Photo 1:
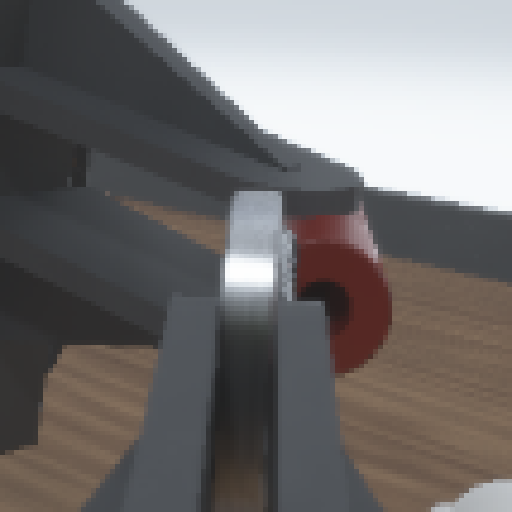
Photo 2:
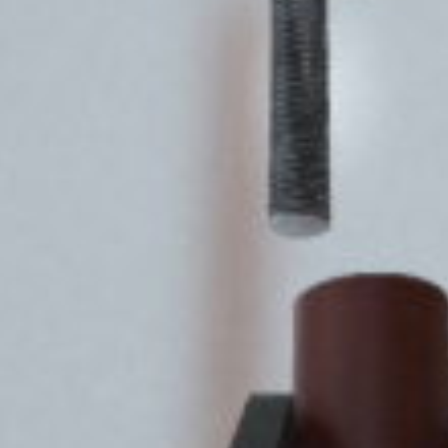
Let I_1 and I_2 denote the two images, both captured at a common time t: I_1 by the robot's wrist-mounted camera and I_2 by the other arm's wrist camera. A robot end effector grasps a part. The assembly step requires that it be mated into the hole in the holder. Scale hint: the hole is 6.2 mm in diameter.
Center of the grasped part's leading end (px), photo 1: x=270, y=250
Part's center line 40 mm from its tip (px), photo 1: x=245, y=372
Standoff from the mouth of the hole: 5 mm
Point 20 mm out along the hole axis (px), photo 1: x=333, y=369
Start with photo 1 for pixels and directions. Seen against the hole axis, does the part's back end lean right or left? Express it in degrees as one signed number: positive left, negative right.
2.9
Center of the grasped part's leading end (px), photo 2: x=299, y=227
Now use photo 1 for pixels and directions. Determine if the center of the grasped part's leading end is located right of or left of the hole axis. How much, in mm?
Left, 6 mm
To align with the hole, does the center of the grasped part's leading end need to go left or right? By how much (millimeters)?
Right, 6 mm
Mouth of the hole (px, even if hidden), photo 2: x=372, y=301
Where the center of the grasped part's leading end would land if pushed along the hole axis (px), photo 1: x=270, y=239
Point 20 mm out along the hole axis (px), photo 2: x=366, y=120
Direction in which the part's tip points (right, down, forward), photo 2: [0.05, 0.87, -0.50]
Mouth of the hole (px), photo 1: x=323, y=308
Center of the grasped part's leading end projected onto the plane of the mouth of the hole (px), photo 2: x=299, y=276
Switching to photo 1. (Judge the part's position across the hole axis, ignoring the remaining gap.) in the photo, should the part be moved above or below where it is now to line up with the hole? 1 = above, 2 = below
2
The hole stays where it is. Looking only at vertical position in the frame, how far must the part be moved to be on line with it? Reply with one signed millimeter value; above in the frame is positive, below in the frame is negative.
-7 mm
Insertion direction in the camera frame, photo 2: [0.05, 0.84, -0.54]
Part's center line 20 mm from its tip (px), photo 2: x=299, y=42
